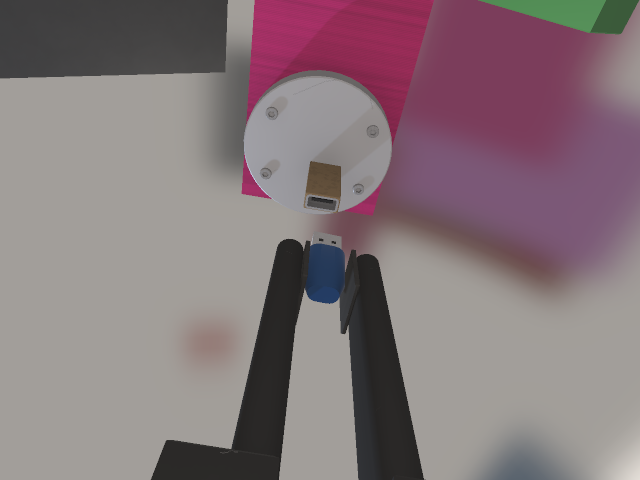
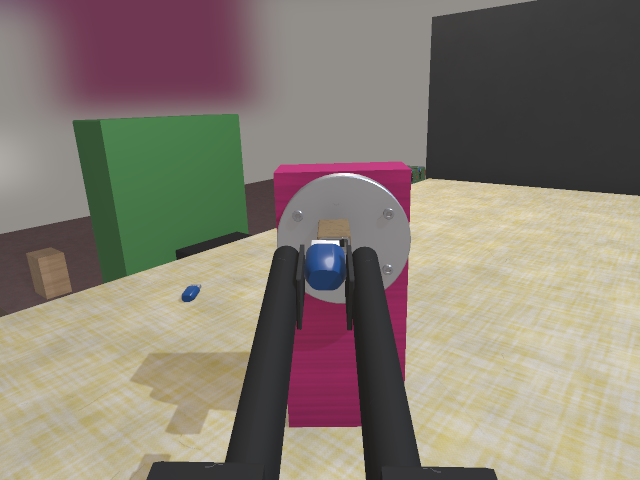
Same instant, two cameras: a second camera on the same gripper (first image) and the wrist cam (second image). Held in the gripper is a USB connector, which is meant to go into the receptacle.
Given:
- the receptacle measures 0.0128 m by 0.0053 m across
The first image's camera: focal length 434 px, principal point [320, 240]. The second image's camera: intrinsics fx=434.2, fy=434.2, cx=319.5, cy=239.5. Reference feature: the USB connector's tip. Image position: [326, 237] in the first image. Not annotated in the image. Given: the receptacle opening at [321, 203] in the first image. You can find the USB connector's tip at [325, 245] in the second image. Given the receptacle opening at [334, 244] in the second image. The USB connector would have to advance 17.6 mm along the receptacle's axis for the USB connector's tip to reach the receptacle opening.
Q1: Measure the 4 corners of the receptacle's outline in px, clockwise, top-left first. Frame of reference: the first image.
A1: [308, 196], [336, 200], [334, 210], [306, 206]

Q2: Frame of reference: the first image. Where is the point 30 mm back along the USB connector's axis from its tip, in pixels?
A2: [323, 283]

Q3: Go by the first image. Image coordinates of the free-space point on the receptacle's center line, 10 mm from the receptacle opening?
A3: [320, 215]

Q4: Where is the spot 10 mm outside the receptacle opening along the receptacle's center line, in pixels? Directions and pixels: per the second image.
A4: [334, 251]

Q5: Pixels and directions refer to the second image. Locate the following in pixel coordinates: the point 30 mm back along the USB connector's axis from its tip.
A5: [325, 273]

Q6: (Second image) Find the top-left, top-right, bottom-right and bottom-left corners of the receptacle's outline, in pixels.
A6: [320, 239], [347, 239], [347, 249], [320, 250]

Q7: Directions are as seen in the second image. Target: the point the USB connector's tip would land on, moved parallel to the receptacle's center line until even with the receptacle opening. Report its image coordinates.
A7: [325, 233]

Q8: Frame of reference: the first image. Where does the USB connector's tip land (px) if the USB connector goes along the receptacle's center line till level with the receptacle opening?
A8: [328, 215]

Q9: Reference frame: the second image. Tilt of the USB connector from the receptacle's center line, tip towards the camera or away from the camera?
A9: towards

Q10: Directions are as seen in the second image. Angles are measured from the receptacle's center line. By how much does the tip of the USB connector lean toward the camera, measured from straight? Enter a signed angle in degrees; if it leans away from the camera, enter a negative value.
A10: 2°

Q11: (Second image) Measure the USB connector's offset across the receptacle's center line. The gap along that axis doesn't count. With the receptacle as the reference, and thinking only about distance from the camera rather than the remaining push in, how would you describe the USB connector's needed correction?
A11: Further from the camera

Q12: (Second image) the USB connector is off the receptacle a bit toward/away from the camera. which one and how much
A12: toward, 6 mm

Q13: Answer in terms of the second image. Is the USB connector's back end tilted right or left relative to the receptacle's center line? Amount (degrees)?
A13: right, 1°

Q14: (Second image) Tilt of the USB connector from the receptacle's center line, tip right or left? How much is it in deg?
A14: left, 1°

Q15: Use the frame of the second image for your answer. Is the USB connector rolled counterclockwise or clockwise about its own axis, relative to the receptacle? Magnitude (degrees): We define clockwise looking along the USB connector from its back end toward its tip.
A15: clockwise, 2°
